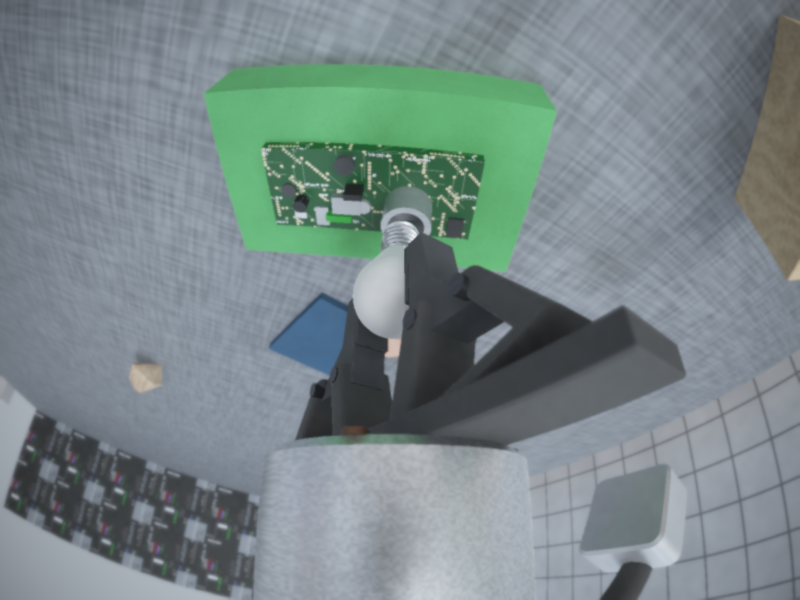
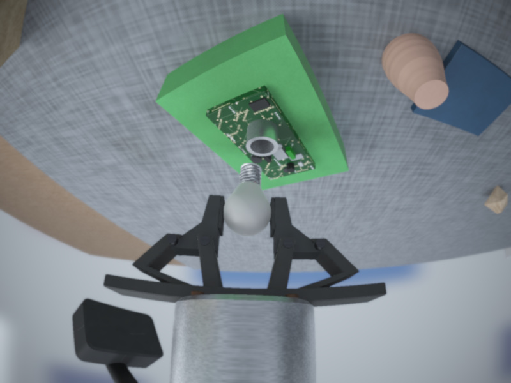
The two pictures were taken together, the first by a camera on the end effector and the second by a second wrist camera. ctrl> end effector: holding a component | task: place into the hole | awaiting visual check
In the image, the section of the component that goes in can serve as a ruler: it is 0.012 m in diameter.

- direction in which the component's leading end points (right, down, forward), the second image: [0.07, -0.88, 0.47]
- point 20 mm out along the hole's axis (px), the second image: (261, 177)
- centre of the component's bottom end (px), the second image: (251, 168)
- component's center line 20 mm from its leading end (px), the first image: (397, 279)
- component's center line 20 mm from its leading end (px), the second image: (248, 200)
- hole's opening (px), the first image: (405, 227)
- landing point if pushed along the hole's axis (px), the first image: (403, 211)
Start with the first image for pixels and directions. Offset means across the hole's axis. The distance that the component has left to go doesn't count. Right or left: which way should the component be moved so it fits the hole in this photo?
right
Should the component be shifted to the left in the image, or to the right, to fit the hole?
It should be shifted to the right.
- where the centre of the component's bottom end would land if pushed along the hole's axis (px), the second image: (252, 151)
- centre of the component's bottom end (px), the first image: (401, 234)
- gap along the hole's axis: 11.8 mm
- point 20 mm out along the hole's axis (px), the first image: (401, 267)
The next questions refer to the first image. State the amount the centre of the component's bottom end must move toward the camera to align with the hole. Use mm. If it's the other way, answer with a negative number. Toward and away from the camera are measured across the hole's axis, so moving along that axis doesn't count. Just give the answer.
-7.1
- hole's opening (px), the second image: (262, 146)
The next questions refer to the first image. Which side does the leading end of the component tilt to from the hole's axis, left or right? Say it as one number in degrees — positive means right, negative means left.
-2
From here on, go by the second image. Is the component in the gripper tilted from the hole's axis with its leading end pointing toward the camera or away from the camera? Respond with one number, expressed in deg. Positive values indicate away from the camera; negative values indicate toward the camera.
1
